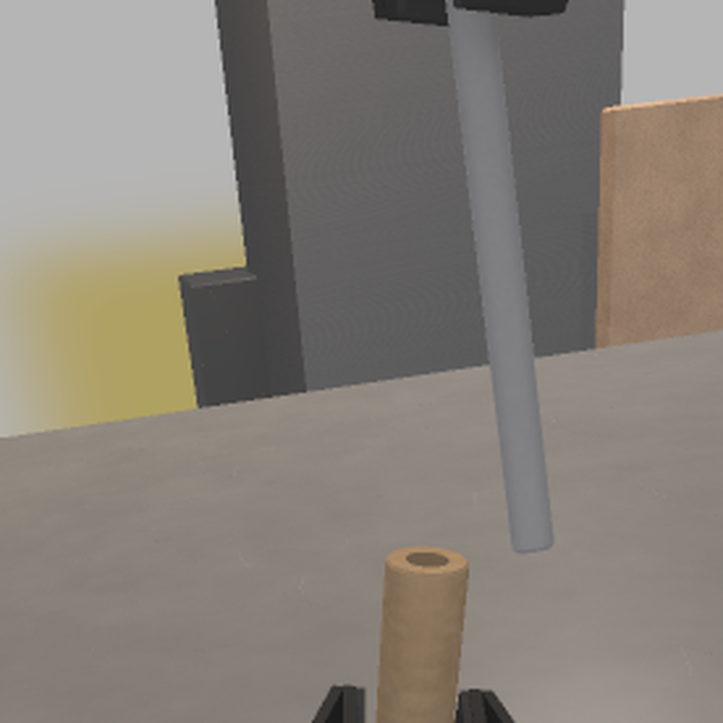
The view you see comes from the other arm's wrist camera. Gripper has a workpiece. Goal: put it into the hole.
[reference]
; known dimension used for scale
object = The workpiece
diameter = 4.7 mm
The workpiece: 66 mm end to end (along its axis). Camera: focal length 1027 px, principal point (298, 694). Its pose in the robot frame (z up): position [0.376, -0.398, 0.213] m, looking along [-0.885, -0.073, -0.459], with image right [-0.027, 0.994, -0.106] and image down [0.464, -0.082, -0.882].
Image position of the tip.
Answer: (533, 550)

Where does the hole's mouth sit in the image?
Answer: (427, 559)

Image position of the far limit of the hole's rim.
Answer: (429, 552)

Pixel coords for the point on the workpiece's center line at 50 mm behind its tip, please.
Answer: (476, 56)

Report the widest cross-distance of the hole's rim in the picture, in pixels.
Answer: 44 px

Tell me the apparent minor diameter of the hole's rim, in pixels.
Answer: 15 px

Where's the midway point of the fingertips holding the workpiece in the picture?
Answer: (466, 16)

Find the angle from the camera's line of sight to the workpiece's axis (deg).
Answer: 82 deg

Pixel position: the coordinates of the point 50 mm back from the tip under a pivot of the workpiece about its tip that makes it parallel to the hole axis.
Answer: (602, 17)

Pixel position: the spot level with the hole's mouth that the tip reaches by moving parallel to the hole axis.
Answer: (526, 602)

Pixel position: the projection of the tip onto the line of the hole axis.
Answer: (431, 511)

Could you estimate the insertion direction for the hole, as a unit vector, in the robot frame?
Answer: [0.00, -0.12, -0.99]

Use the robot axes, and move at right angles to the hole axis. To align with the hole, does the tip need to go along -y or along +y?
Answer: -y

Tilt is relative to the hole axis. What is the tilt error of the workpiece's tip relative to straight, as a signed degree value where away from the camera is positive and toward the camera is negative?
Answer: -12°

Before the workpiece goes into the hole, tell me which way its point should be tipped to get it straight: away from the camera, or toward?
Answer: Away

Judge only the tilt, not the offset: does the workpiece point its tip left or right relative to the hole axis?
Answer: right

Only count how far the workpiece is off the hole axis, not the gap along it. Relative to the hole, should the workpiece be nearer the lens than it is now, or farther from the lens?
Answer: Farther

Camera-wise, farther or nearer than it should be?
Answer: Nearer

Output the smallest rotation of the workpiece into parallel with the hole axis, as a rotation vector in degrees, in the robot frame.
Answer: [-11, 13, -2]

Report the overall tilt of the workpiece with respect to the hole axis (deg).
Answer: 17 deg

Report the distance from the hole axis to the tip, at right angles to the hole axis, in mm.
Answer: 16.9 mm
